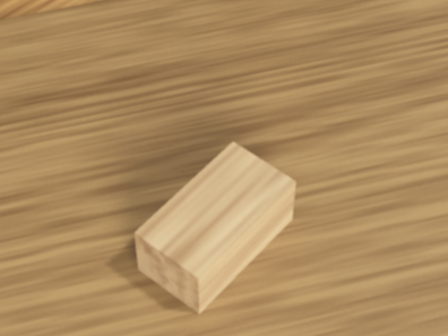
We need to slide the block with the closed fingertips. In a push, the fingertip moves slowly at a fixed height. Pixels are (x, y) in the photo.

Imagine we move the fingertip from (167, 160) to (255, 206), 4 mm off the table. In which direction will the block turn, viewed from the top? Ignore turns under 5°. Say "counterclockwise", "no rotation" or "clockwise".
clockwise
